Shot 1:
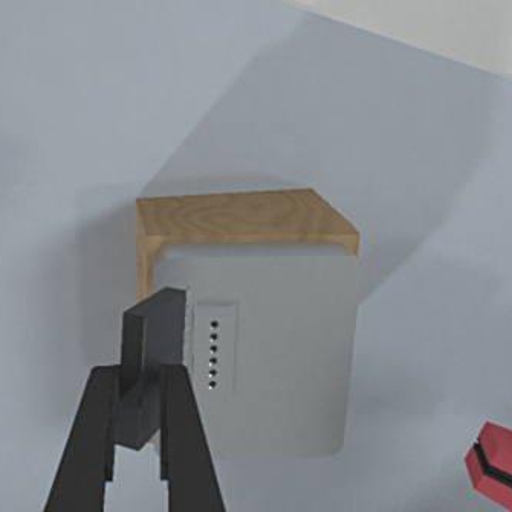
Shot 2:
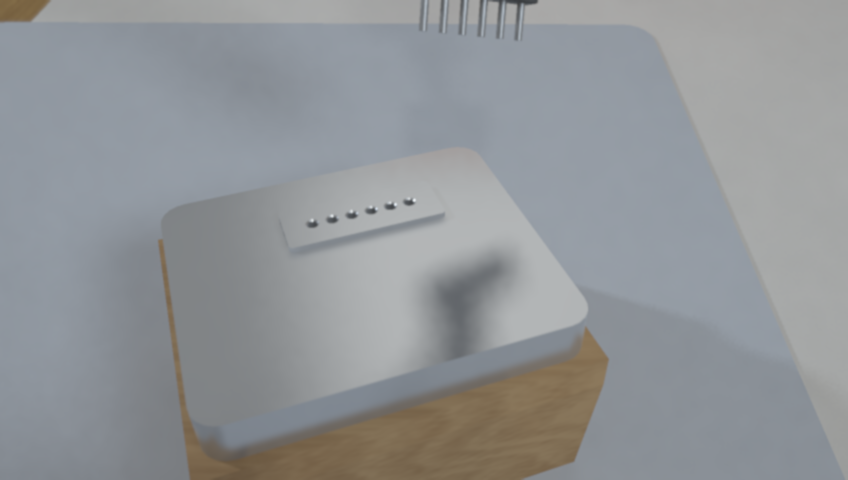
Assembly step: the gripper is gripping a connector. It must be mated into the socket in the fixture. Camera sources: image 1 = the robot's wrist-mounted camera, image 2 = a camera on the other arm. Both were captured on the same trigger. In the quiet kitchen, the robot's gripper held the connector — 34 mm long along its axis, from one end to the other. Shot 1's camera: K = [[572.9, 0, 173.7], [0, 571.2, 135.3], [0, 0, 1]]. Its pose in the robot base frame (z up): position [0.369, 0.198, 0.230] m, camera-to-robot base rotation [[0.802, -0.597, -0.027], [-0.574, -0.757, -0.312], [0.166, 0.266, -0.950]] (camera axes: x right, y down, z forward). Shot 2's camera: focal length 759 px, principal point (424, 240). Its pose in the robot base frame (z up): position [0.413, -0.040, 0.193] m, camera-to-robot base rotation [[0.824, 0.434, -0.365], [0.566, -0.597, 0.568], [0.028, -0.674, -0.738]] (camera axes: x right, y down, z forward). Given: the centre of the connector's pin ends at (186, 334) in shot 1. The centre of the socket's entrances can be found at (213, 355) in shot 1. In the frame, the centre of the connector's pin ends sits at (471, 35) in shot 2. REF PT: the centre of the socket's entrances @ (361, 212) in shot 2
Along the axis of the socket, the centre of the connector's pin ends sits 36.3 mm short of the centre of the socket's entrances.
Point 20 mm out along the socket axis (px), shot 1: (219, 393)
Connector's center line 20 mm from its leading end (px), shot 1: (156, 360)
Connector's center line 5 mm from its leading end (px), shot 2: (473, 14)
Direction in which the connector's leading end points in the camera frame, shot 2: [-0.07, 0.98, 0.19]
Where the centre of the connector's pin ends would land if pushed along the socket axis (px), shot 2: (468, 159)
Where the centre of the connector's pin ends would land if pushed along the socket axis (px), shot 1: (180, 271)
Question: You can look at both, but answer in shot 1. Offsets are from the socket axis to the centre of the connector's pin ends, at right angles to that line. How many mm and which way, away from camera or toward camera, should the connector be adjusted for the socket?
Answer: 35.4 mm away from the camera.
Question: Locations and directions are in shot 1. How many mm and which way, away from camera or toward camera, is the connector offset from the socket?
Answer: 35.4 mm toward the camera.
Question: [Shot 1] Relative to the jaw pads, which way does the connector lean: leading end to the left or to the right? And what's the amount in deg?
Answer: 25.5° right
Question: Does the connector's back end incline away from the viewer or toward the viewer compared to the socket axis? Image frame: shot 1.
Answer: Toward
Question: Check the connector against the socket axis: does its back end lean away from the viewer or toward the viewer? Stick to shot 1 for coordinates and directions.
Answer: Toward
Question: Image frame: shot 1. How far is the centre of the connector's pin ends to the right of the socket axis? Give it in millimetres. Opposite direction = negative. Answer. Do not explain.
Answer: -7.9
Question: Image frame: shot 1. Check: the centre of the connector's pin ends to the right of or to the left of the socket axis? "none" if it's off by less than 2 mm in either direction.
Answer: Left
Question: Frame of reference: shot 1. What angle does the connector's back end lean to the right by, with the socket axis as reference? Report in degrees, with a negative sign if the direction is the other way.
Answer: -23.3
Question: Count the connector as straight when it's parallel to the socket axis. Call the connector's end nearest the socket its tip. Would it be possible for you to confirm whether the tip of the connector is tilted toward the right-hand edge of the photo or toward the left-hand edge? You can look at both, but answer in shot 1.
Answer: It is tilted toward the right-hand edge.
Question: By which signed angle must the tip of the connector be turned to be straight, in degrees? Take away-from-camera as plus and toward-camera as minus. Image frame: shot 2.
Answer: +29.1°
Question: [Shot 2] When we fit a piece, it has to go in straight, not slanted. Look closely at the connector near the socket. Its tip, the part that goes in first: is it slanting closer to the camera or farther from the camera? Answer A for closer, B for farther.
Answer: A
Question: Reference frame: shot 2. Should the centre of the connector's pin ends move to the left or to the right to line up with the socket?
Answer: Left
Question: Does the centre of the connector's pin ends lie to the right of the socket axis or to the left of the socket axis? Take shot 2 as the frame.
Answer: Right
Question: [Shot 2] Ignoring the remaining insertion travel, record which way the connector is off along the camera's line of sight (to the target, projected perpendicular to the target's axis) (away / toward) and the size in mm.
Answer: Away, 22.5 mm
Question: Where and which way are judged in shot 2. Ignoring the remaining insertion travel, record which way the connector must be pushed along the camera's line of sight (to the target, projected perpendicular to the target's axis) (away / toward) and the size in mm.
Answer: Toward, 22.5 mm
